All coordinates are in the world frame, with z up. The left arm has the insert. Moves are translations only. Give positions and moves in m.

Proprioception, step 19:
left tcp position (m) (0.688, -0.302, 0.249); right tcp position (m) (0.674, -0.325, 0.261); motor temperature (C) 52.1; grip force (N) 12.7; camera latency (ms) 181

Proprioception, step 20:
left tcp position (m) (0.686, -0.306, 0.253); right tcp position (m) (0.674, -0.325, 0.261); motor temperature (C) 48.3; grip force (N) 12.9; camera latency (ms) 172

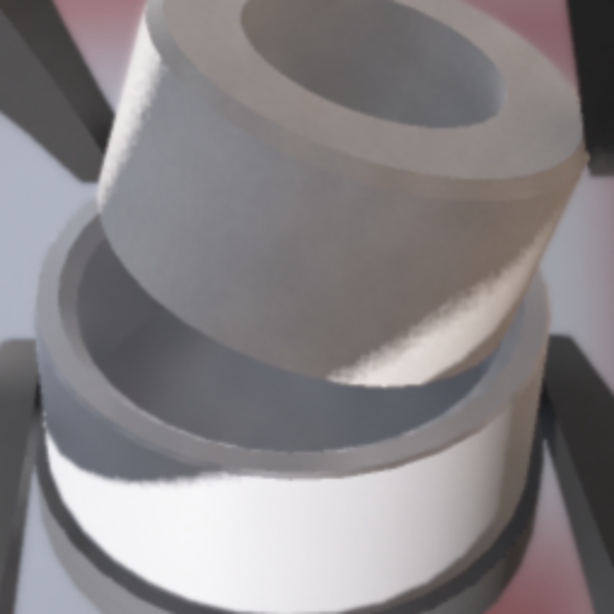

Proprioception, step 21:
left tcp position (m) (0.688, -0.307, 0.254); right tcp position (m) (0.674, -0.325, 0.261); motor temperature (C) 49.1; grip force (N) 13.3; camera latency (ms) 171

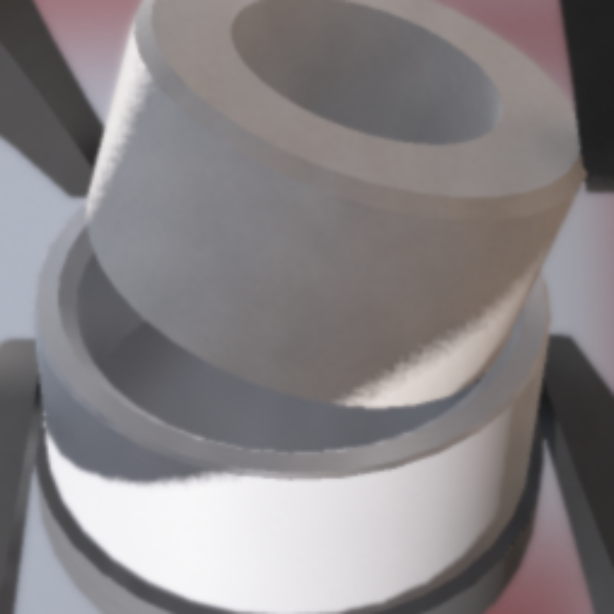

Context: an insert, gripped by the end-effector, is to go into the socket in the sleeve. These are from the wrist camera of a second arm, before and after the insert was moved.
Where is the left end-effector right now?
(0.688, -0.307, 0.254)

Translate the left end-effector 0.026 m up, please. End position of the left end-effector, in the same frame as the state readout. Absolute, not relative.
(0.688, -0.307, 0.280)
